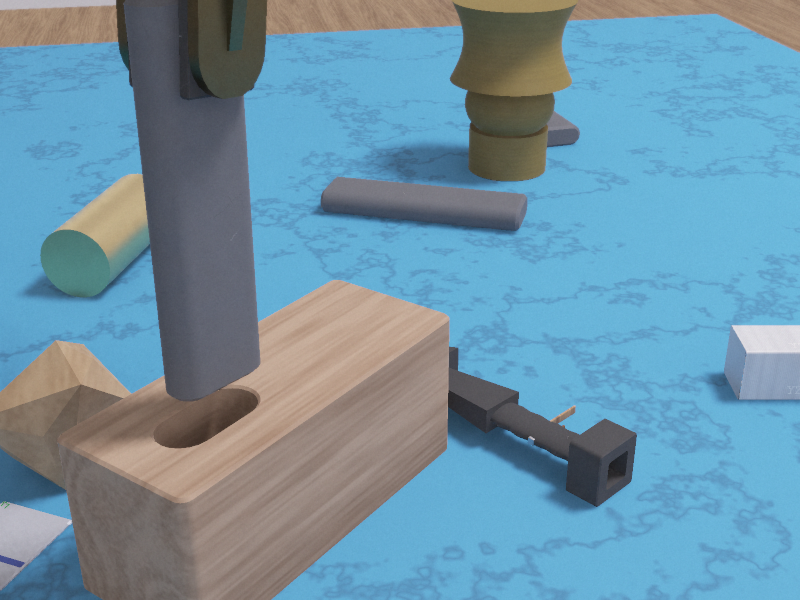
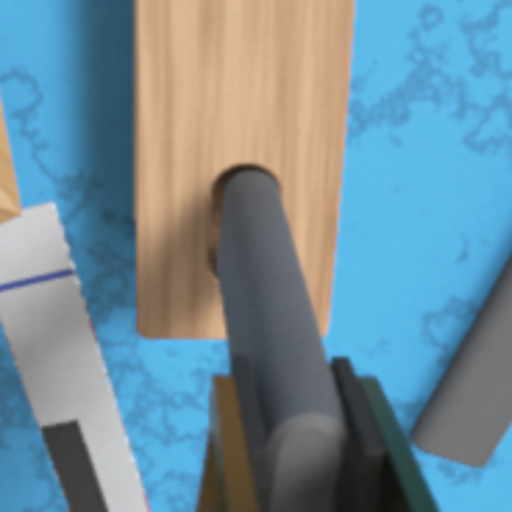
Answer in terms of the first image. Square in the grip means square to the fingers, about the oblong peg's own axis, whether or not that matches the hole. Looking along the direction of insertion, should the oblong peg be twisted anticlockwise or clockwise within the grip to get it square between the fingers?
anticlockwise
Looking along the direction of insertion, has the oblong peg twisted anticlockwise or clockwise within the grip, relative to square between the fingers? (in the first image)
clockwise
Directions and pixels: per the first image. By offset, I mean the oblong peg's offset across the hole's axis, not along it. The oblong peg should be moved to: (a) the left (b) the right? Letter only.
a
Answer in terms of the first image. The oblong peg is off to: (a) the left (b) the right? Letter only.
b
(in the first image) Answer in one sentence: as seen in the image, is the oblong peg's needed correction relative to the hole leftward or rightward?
Its needed correction is leftward.
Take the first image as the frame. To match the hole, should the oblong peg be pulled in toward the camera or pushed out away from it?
Pulled in
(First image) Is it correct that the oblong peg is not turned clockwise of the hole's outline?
No
